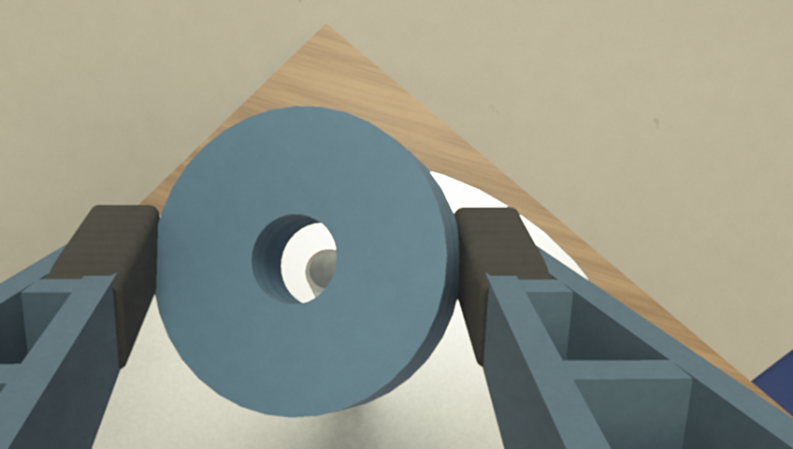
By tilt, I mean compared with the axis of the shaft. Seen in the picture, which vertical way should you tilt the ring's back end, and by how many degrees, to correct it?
Up, 9°

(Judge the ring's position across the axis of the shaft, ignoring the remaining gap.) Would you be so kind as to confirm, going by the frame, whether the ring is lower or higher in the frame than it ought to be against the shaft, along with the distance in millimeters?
Lower, 2.9 mm

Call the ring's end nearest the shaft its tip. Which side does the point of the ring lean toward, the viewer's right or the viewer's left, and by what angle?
The viewer's right, 13°
